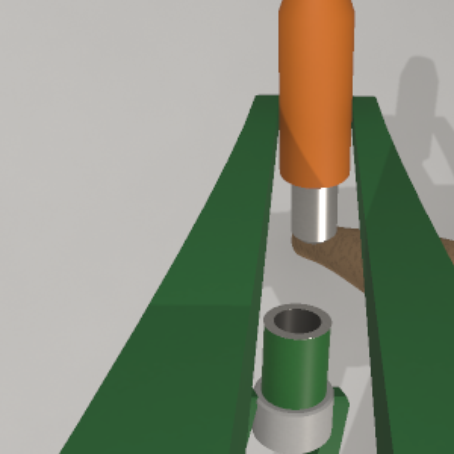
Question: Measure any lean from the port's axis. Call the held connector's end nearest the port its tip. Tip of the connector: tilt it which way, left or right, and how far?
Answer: 2.3° to the left
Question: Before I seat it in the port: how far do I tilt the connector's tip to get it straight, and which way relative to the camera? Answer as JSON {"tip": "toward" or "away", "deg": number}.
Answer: {"tip": "toward", "deg": 9.8}
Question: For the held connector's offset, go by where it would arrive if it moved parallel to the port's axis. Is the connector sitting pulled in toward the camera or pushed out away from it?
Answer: Pushed out away from the camera, 1.8 mm.
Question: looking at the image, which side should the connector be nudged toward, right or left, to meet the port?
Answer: left
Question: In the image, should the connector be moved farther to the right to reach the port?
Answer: No
